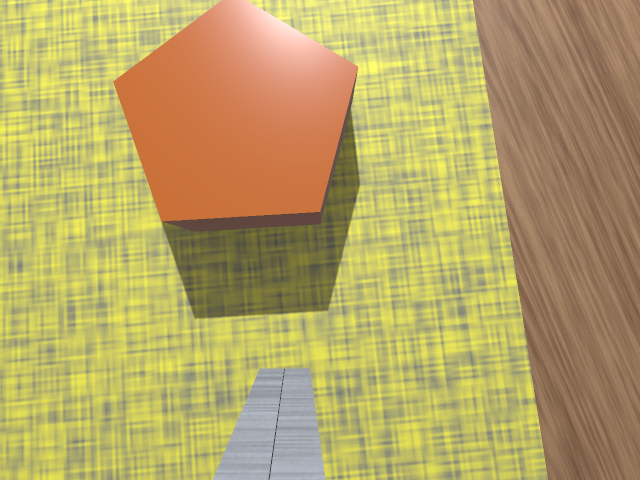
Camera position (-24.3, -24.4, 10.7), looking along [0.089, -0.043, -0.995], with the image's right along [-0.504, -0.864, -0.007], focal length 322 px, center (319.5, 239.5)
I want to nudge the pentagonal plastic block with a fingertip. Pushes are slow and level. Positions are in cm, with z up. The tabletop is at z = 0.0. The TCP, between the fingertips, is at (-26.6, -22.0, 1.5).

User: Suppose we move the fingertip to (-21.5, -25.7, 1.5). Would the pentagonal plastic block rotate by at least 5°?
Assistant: Yes
